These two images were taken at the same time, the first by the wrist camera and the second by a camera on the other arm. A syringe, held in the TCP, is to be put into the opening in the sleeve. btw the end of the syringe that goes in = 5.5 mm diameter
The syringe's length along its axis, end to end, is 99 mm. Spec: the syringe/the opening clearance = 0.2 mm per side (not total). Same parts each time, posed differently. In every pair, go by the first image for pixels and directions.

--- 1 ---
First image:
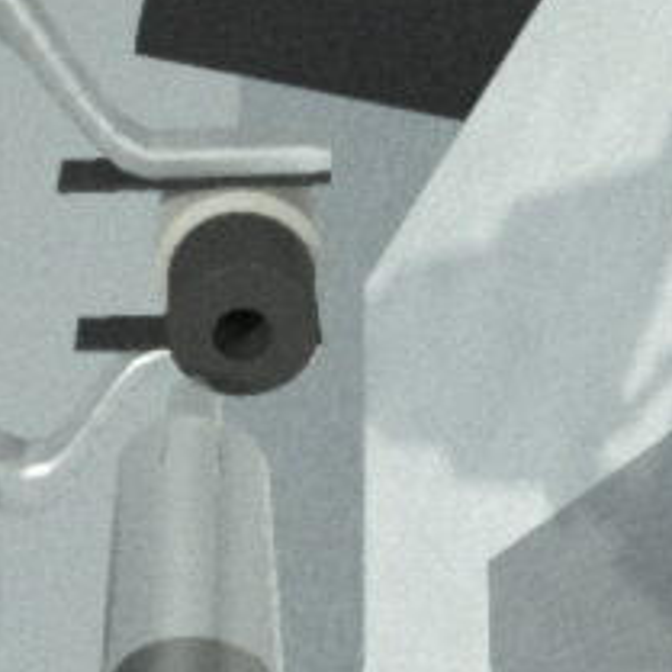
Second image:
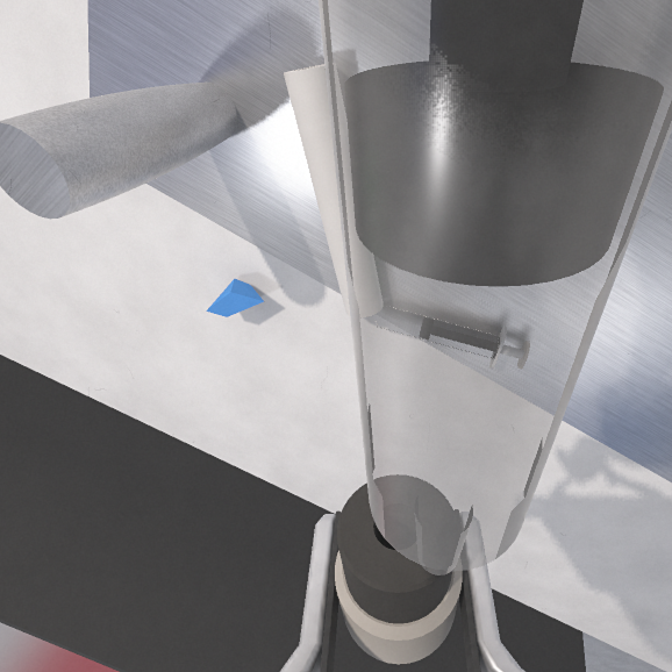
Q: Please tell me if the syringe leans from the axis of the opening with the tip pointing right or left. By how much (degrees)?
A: 0 deg
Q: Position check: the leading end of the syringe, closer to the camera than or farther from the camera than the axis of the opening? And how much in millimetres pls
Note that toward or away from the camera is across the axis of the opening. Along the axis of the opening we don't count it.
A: farther, 4.3 mm
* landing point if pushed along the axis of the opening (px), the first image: (191, 374)

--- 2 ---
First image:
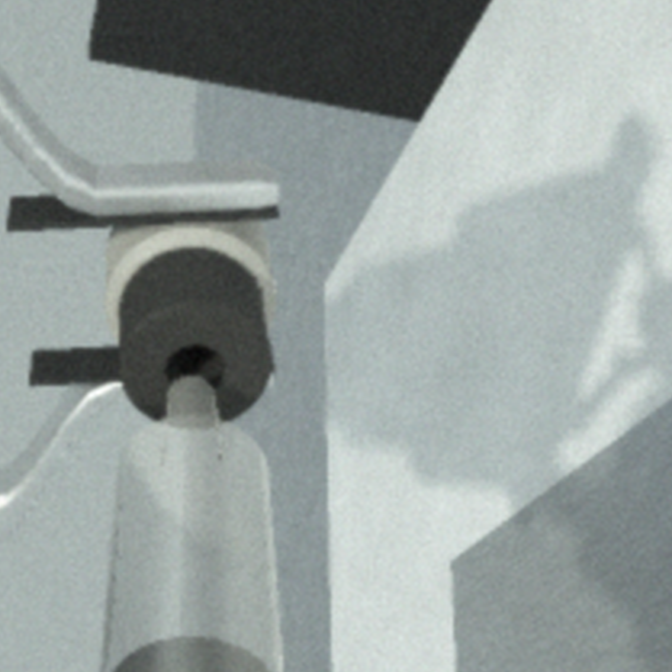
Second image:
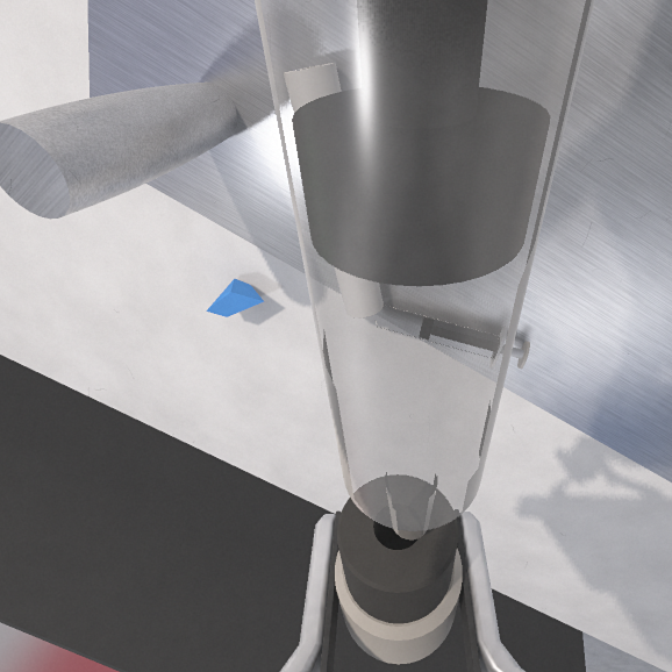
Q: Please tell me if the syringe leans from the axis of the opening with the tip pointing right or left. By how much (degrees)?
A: right, 2 deg
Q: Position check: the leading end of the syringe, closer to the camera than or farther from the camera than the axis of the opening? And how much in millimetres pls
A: farther, 1.5 mm
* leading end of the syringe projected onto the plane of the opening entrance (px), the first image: (191, 383)

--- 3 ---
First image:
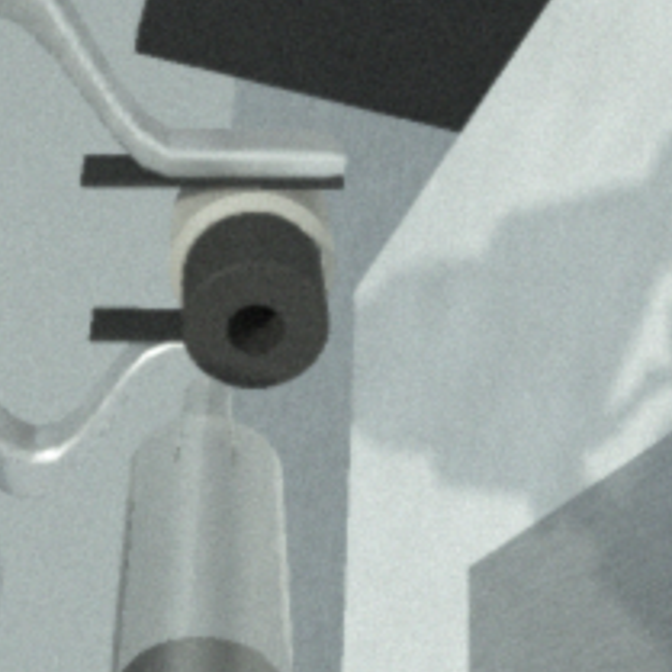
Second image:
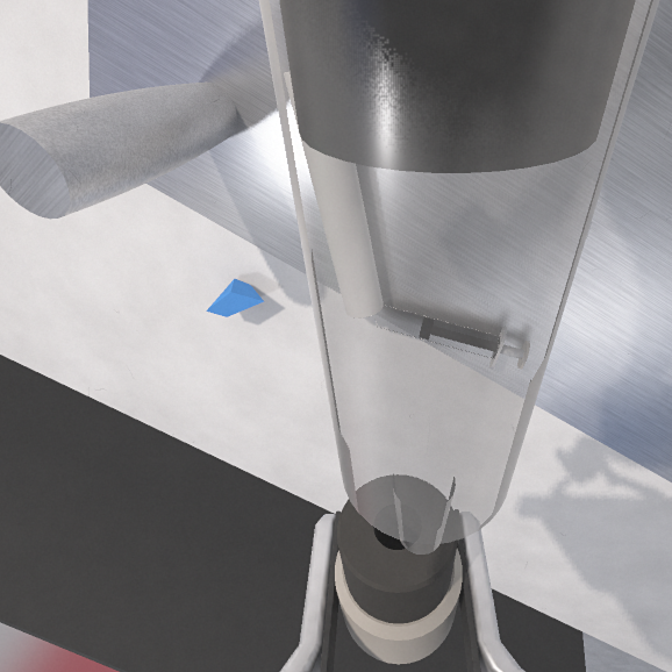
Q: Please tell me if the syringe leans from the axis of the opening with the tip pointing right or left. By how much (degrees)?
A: right, 1 deg
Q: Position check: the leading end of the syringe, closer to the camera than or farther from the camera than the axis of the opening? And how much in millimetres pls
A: farther, 2.1 mm
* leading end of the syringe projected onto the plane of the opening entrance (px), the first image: (206, 349)

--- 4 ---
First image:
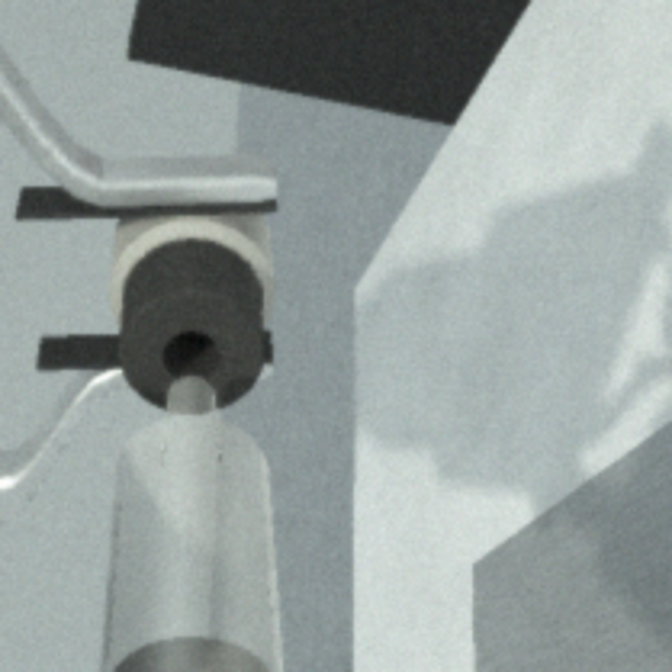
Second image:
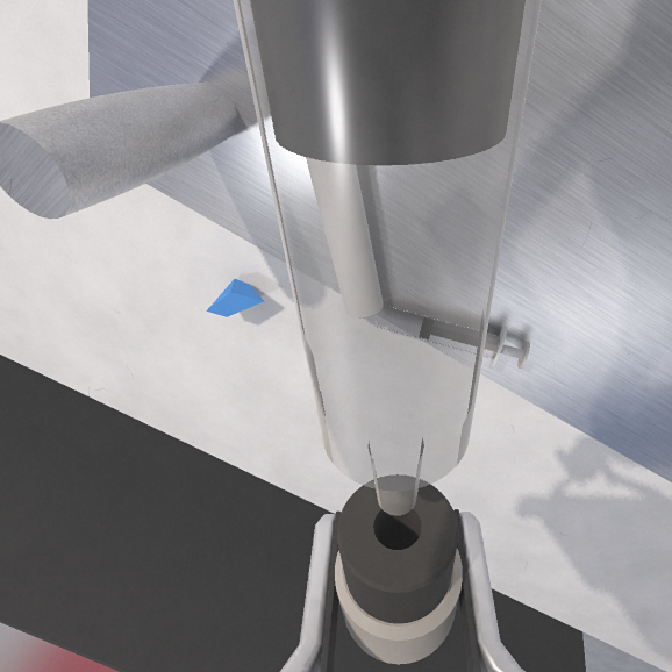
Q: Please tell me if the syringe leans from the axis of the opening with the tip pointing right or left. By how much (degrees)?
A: 0 deg
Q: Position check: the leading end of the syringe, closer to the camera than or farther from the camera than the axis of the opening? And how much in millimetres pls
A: 0.0 mm
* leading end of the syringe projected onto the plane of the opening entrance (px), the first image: (191, 356)

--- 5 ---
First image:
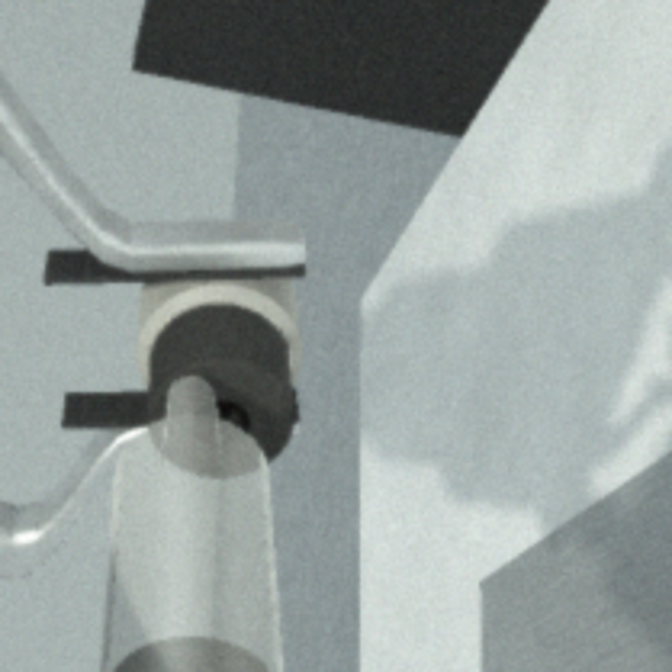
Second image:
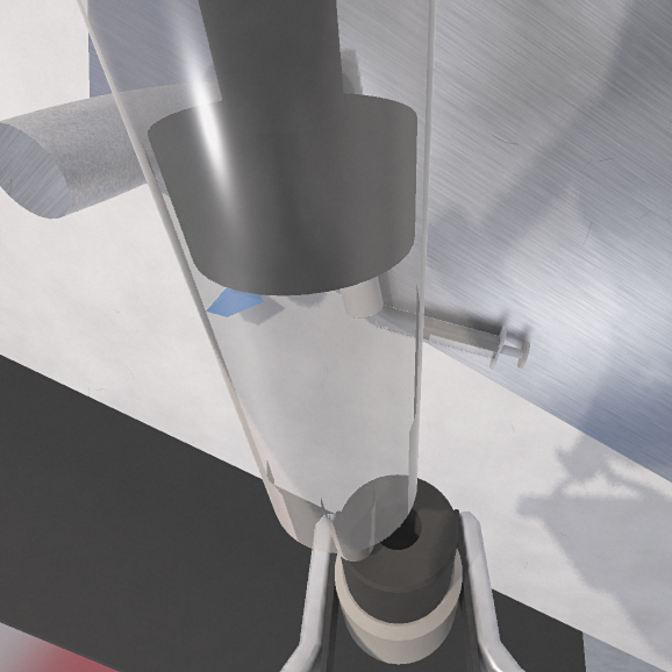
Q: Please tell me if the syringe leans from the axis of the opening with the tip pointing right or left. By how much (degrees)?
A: 0 deg
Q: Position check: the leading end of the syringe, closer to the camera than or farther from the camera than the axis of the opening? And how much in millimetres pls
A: closer, 4.9 mm
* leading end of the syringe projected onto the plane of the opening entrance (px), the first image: (191, 384)
